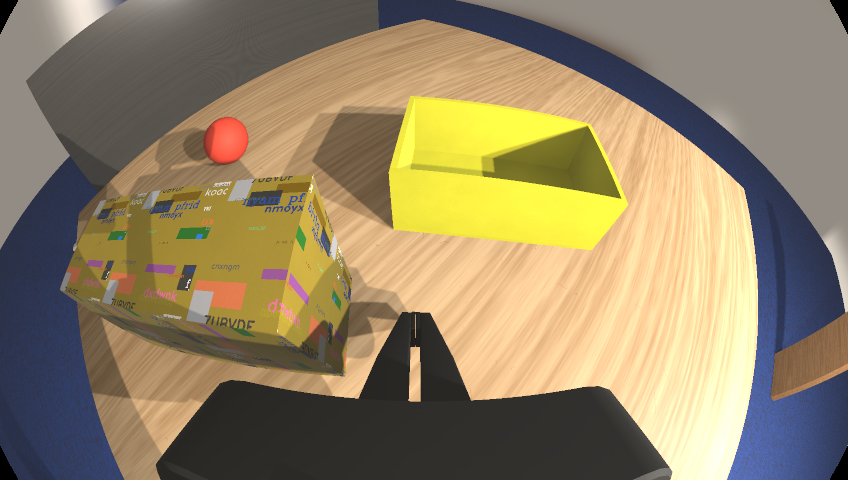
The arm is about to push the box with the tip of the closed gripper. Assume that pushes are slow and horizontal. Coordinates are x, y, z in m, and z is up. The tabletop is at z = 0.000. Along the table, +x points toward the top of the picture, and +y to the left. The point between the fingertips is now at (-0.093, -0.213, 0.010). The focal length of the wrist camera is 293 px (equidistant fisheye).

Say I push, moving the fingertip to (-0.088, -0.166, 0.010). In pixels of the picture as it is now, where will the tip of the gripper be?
(331, 308)

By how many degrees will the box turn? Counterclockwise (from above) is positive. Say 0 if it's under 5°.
0

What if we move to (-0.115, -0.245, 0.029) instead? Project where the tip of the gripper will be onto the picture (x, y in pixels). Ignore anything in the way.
(484, 351)

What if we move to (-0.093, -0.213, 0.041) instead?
(416, 299)
